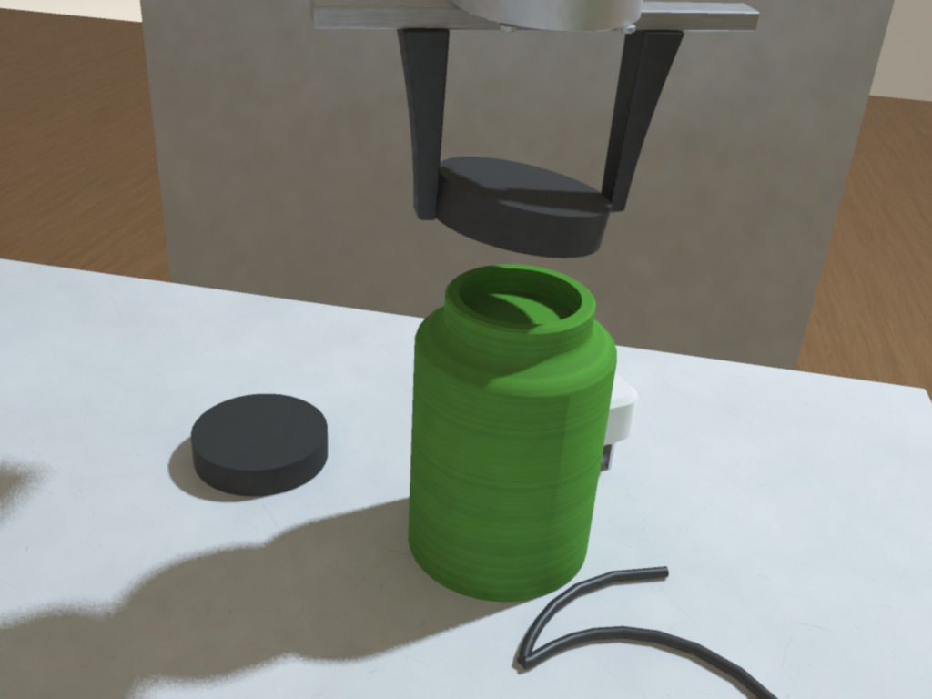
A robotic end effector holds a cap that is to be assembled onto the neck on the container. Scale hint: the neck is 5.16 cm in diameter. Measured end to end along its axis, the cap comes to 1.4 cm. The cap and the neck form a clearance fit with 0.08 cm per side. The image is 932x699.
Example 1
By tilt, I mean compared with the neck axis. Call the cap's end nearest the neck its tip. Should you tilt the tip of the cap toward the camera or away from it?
away

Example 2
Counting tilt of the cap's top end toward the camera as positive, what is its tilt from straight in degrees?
-5°

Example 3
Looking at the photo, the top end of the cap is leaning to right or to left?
right

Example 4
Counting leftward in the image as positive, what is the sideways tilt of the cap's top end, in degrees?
-8°

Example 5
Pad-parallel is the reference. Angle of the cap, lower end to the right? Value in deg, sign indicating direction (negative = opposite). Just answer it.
-10

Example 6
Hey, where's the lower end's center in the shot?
(515, 224)

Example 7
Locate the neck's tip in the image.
(520, 294)

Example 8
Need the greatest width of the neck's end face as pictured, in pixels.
145

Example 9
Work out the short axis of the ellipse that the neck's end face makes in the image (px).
64

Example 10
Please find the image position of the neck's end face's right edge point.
(592, 301)

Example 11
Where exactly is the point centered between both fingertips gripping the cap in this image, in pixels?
(520, 211)

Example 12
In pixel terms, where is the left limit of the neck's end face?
(448, 288)

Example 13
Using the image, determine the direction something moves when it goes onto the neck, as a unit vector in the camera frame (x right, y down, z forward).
[-0.06, 0.87, 0.50]

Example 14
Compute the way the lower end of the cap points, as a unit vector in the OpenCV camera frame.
[-0.21, 0.88, 0.42]

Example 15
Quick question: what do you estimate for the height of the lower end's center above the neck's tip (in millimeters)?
24.5

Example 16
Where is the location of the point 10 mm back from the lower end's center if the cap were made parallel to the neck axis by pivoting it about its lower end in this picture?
(517, 195)

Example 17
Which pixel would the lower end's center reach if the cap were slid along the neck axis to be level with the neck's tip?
(509, 290)
